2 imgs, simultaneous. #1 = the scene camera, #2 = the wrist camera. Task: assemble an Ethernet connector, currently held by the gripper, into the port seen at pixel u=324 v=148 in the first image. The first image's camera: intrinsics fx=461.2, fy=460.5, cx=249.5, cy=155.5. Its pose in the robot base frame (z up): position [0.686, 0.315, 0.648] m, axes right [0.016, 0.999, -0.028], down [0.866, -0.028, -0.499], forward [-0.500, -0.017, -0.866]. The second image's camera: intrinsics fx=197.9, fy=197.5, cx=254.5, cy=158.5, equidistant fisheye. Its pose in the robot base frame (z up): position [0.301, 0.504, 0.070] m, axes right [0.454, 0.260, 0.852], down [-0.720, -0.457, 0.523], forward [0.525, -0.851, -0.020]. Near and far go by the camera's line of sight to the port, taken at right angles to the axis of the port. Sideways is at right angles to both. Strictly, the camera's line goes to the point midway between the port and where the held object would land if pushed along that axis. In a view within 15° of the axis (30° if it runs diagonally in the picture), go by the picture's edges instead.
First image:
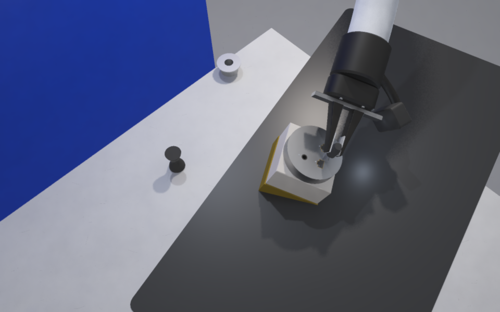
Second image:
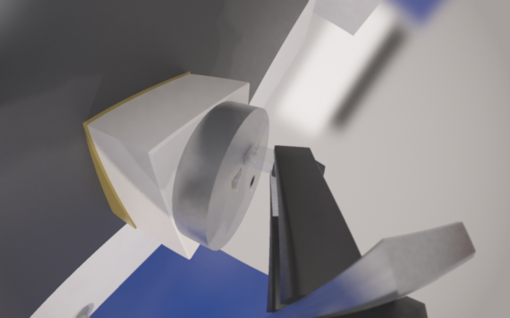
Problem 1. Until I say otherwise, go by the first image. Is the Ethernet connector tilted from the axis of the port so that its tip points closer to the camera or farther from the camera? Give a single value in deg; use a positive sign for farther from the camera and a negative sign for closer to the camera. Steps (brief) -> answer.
If it were straight, the Ethernet connector would be seen about 35° from end-on
It's seen about 36° from end-on
Its tail end leans 36 - 35 = 1° farther from the camera, so its tip points closer to the camera
Answer: -1

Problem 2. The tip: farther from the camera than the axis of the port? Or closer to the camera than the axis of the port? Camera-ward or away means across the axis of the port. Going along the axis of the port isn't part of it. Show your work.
The first image: tip at (326, 158), port at (324, 148)
The second image: tip at (249, 154), port at (236, 178)
Let g be the gap along the axis, d the offset away from the first image's camera, and s the offset downward in the first image
s ≈ 11.5 mm
In the first image it looks -8.4 mm out along the axis: 0.59 g + 0.81 d - 0.01 s = -8.4
In the second image it looks 1.9 mm out along the axis: 0.96 g - 0.27 d - 0.1 s = 1.9
Solving: g = 0.2 mm, d = -10.4 mm
Answer: closer
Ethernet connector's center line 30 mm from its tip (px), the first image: (335, 149)
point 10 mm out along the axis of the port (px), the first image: (327, 145)
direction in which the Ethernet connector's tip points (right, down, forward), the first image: [-0.29, 0.41, 0.87]
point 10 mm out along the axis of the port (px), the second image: (255, 184)
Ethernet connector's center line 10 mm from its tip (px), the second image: (266, 159)
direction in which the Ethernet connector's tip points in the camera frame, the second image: [-0.93, -0.29, 0.24]
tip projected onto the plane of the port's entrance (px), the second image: (248, 154)
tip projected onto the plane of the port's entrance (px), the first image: (326, 158)

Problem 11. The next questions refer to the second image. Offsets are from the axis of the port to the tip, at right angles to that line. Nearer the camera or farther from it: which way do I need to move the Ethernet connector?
Nearer the camera.

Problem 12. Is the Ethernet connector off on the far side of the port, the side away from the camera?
Yes
